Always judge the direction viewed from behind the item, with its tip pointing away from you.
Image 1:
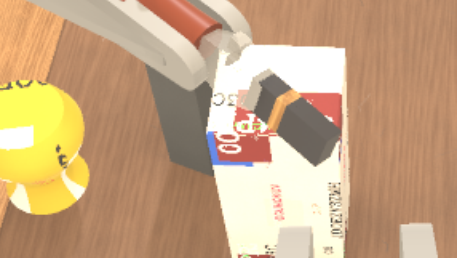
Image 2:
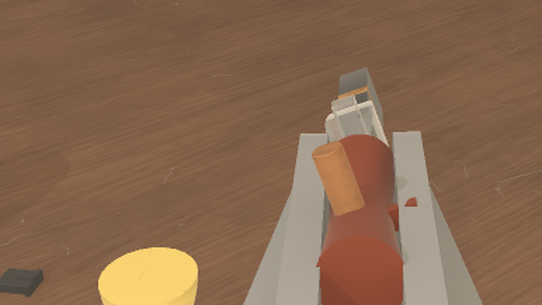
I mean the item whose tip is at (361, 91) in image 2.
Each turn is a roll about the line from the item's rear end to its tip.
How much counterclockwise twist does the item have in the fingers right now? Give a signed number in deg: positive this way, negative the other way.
19
